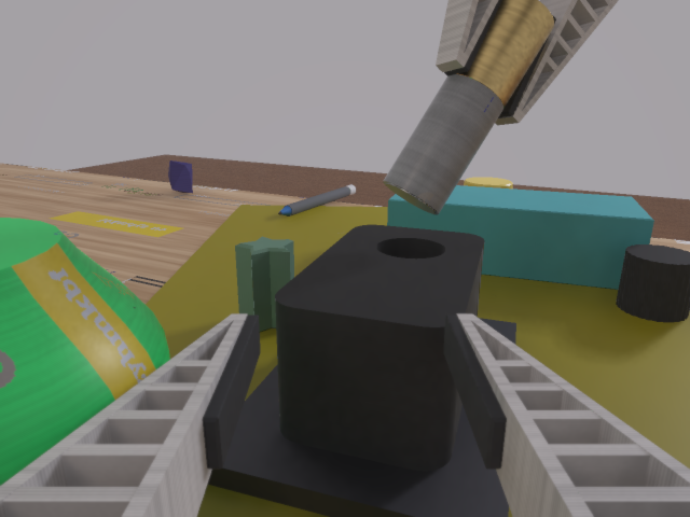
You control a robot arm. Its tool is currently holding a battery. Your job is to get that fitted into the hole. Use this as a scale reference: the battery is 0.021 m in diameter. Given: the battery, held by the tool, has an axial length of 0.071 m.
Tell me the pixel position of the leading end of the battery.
(410, 198)
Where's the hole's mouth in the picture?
(410, 247)
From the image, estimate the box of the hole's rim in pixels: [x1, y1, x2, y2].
[376, 237, 445, 258]
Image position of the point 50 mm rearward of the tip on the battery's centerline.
(491, 66)
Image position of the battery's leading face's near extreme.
(415, 196)
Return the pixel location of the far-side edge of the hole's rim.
(411, 237)
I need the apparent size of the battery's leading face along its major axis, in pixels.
64 px
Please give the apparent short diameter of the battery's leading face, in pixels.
8 px
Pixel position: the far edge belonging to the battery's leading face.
(405, 200)
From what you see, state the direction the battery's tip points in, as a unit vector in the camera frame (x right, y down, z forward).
[-0.52, 0.85, 0.03]
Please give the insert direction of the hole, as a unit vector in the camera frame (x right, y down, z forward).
[-0.01, 0.95, 0.32]
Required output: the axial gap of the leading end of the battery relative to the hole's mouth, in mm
16.2 mm
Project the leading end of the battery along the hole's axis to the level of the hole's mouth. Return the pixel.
(407, 246)
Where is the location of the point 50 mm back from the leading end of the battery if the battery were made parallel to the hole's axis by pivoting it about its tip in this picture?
(418, 32)
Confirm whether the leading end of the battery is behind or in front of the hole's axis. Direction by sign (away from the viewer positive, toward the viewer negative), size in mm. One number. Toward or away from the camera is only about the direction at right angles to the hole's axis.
1.0
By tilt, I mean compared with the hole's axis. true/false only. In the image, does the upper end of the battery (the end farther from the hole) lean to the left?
false
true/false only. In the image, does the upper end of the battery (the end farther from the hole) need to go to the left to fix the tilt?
true
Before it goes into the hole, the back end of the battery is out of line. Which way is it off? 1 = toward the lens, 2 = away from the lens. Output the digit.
2
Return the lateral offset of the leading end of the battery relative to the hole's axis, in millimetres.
1.5 mm
